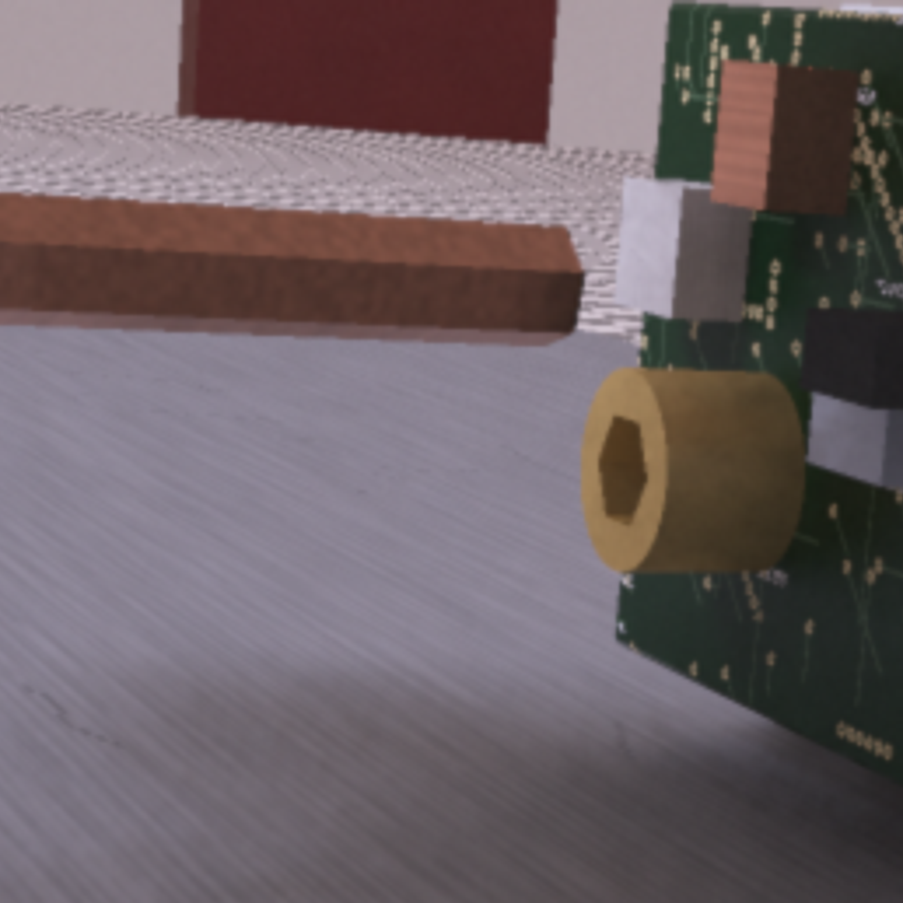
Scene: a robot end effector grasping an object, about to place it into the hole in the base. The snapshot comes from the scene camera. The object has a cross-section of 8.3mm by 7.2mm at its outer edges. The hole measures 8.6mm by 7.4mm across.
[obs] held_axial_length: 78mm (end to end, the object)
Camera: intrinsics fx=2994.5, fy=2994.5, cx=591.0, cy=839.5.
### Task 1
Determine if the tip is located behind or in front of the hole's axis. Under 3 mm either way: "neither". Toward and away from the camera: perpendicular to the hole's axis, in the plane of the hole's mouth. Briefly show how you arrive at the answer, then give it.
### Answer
Tip at [562, 287], hole at [622, 470]
Gap along the axis ≈ 9.6 mm
Pushed straight in, it lands at [691, 293]
Its miss has a component of 62.6 px toward the viewer
Scale that way ≈ 6.22 px/mm
Offset = 62.6 / 6.22 = 10.1 mm
Answer: In front

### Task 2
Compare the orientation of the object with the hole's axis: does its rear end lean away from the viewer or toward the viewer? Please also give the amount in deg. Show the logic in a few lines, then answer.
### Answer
If it were straight, the object would be seen about 66° from end-on
It's seen about 64° from end-on
Its rear end leans 66 - 64 = 2° toward the viewer, so its tip points away from the viewer
Answer: Toward, 2 degrees

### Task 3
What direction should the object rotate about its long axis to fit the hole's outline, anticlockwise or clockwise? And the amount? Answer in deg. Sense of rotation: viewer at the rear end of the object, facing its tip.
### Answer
Clockwise, 19 degrees

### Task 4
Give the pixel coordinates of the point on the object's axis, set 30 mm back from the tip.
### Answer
[130, 265]

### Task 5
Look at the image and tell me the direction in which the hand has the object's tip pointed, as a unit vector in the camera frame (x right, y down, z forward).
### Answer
[0.89, -0.04, 0.45]

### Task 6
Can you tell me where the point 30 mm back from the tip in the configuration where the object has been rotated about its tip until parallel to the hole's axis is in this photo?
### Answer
[124, 266]

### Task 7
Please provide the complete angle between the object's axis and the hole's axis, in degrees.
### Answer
2 degrees
